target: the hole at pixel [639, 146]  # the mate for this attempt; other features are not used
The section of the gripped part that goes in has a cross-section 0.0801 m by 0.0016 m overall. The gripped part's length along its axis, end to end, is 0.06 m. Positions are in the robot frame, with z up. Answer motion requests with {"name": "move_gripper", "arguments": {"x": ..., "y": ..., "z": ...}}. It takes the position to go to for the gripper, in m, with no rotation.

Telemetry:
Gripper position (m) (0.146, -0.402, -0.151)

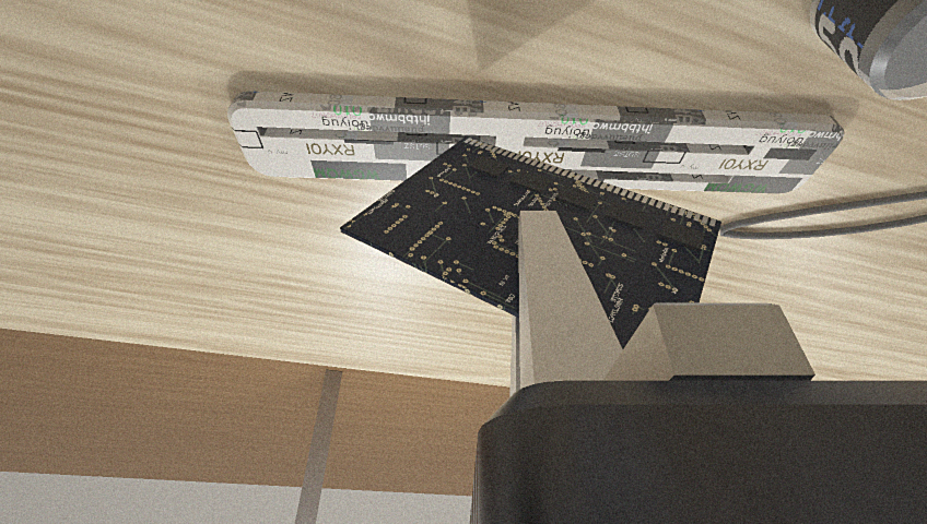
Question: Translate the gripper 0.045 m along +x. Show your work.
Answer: Now at (0.146, -0.402, -0.151)
Move by (0.045, 0.000, 0.000)
x: 0.146 + 0.045 = 0.191
y: -0.402 + 0.000 = -0.402
z: -0.151 + 0.000 = -0.151
Final answer: {"name": "move_gripper", "arguments": {"x": 0.191, "y": -0.402, "z": -0.151}}

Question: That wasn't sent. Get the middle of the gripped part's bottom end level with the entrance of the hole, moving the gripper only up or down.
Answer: {"name": "move_gripper", "arguments": {"x": 0.146, "y": -0.402, "z": -0.178}}
